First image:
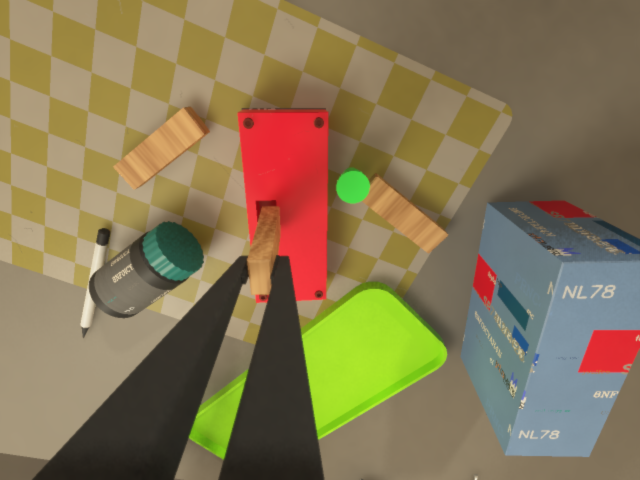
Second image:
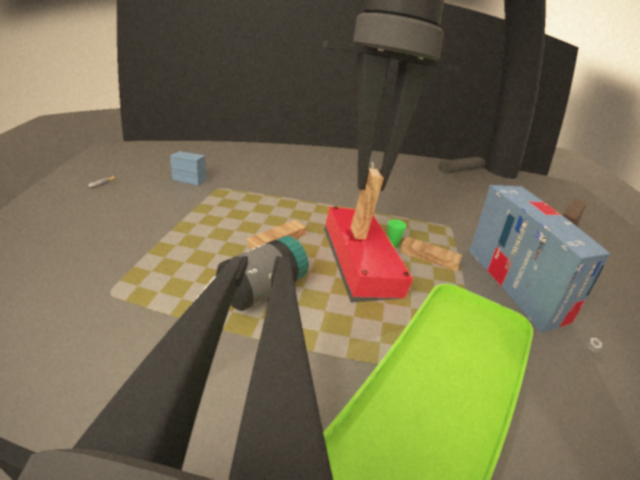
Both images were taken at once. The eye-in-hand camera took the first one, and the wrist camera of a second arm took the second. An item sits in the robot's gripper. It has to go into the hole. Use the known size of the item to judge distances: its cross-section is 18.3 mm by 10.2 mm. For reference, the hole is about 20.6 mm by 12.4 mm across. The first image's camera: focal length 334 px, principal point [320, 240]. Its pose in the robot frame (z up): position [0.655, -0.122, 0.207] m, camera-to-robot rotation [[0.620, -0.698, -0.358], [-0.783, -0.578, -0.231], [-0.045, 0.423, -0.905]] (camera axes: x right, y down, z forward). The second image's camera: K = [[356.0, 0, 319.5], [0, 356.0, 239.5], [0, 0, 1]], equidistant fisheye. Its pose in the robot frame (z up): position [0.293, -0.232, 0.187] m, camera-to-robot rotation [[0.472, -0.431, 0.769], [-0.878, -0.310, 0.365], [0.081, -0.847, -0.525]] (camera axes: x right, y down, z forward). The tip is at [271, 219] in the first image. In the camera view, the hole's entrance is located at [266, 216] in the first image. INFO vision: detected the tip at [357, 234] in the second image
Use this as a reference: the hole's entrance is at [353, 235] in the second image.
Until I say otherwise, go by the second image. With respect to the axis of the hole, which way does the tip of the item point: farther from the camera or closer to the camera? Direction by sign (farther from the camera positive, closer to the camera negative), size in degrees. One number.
2.5
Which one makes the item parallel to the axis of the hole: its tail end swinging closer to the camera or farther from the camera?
Farther
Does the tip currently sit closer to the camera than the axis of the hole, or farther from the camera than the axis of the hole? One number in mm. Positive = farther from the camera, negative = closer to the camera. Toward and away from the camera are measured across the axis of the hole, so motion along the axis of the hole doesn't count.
-0.1
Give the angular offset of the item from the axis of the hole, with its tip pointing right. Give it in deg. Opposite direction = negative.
0.8
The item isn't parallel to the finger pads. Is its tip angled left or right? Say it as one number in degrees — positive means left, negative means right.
3.0
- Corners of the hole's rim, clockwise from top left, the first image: [255, 200], [276, 200], [277, 231], [258, 231]
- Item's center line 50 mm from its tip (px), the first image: [263, 261]
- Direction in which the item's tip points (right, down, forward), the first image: [-0.05, -0.45, 0.89]
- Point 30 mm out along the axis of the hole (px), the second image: [361, 208]
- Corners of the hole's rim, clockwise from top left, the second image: [345, 229], [357, 230], [362, 242], [350, 240]
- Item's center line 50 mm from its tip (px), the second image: [370, 187]
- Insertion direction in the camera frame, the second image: [-0.21, 0.84, 0.50]
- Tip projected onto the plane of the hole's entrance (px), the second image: [357, 236]
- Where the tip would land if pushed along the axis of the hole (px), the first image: [271, 218]
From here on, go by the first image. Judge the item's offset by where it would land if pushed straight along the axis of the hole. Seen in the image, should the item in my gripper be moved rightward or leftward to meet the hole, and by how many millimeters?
Leftward, 3.2 mm
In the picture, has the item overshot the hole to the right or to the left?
It has overshot to the right.
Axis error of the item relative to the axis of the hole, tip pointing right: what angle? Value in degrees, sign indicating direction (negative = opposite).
1.3
